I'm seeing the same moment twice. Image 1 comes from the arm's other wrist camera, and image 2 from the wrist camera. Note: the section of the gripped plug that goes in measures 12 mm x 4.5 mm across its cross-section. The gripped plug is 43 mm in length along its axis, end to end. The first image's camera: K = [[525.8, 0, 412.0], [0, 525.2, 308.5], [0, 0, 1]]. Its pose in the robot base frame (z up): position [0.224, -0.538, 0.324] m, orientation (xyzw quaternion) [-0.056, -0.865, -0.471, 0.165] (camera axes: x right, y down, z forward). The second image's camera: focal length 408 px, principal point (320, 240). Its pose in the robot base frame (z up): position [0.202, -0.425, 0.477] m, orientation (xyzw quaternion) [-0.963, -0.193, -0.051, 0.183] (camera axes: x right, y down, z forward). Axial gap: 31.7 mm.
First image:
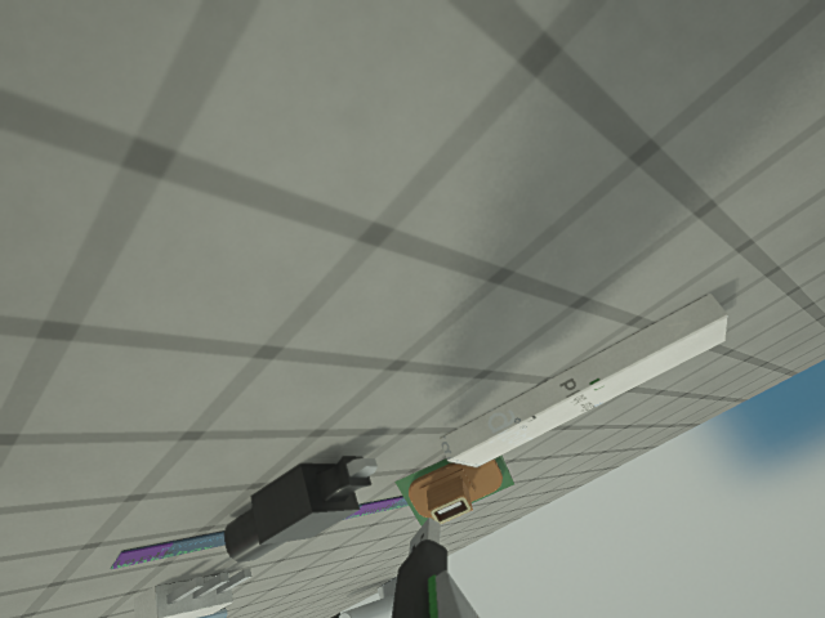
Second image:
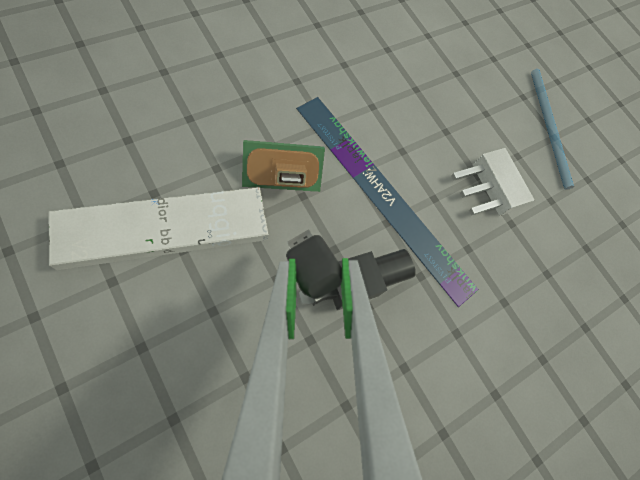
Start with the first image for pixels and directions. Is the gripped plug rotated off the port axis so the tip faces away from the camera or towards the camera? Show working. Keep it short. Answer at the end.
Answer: If it were straight, the gripped plug would be seen about 39° from end-on
It's seen about 43° from end-on
Its rear end leans 43 - 39 = 4° away from the camera, so its tip points towards the camera
=> towards

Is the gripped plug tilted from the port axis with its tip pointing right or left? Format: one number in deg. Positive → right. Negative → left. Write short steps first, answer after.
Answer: Tip at (425, 532)
30 mm back along its center line: (418, 613)
If it were straight, that would be at (431, 608)
The difference has a component of 14.0 px left
At about 3.71 px/mm, that's 14.0 / 3.71 = 3.8 mm
Its rear end leans asin(3.8 / 30) = 7° that way, so its tip points right
=> 7

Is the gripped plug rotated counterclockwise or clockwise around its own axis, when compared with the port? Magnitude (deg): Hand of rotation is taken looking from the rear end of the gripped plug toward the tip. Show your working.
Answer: Across its tip, its midline runs from (419, 528) to (431, 535)
Matched to the port, that would run from (422, 526) to (428, 537)
So it's rolled about 33° counterclockwise
=> 33 deg counterclockwise

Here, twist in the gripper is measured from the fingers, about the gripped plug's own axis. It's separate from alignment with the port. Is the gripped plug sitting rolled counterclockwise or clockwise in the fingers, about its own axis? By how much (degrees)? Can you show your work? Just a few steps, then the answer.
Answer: Across its tip, its midline runs from (419, 528) to (431, 535)
Square in the fingers, that would run from (421, 527) to (429, 536)
So it's rolled about 26° counterclockwise
=> 26 deg counterclockwise

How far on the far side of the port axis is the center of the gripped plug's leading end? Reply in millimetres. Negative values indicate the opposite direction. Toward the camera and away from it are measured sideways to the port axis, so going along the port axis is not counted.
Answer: -17.5

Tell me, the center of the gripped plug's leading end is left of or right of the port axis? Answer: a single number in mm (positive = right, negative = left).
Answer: -9.9

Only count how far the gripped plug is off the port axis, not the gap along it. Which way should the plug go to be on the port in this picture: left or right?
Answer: right
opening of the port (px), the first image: (450, 510)
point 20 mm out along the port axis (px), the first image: (456, 547)
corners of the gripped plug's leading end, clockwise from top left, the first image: (428, 516), (440, 523), (421, 547), (409, 540)
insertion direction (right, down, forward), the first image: [-0.03, -0.28, 0.96]
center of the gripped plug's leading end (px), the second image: (299, 238)
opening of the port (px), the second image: (291, 178)
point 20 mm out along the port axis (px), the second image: (294, 190)
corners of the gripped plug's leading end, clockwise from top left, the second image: (286, 241), (308, 228), (313, 236), (291, 248)
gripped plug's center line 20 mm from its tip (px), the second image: (310, 258)
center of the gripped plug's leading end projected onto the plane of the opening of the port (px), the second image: (294, 214)
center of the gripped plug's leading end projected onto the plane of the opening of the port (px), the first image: (420, 475)

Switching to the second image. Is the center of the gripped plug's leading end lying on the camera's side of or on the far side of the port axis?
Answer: far side
